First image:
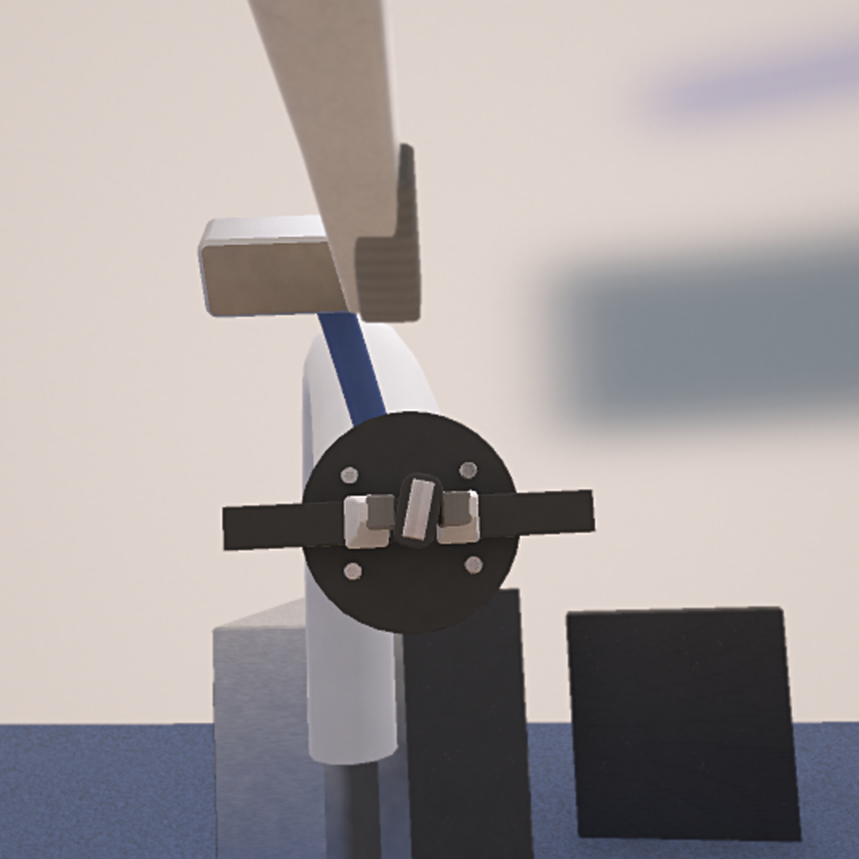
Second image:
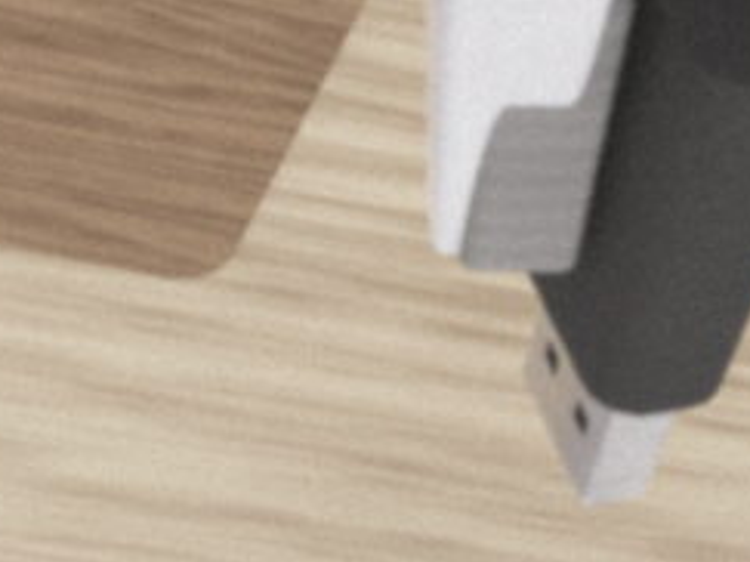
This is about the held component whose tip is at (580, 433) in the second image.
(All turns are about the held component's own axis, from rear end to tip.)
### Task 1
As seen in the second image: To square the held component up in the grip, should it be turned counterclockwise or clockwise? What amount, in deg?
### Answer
Clockwise, 13°
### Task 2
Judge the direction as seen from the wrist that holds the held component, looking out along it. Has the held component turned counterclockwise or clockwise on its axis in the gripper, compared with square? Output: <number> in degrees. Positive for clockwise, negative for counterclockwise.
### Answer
-13
